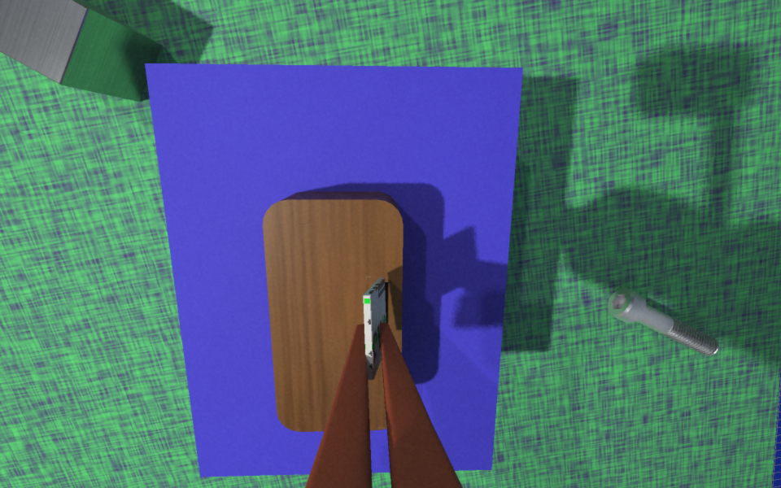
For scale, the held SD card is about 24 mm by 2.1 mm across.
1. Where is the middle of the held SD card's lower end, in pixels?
(382, 310)
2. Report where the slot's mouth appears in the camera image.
(384, 313)
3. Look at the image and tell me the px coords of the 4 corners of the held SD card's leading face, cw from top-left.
(378, 277), (384, 277), (387, 343), (381, 343)
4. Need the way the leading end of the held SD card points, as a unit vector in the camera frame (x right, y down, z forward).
[0.11, -0.07, 0.99]
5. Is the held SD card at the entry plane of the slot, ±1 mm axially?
no
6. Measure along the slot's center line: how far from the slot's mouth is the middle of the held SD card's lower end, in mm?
7 mm
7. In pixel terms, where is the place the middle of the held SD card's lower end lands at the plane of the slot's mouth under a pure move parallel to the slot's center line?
(382, 303)
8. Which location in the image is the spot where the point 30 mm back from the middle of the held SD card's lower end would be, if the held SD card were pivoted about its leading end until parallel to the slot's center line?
(384, 352)
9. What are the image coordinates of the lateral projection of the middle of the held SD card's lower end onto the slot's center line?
(385, 320)
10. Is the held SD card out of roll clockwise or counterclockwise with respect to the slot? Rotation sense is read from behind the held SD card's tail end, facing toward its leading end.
counterclockwise
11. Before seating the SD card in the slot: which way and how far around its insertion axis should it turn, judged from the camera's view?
clockwise 2.6°
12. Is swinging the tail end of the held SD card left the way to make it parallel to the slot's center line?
no
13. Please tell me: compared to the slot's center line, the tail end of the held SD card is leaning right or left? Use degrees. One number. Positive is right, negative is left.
-7.7
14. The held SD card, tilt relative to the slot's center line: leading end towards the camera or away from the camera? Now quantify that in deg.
away, 10.0 deg
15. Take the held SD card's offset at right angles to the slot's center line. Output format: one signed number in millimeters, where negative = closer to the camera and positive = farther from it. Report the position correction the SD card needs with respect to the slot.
4
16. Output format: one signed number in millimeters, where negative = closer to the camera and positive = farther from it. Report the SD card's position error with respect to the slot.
-4
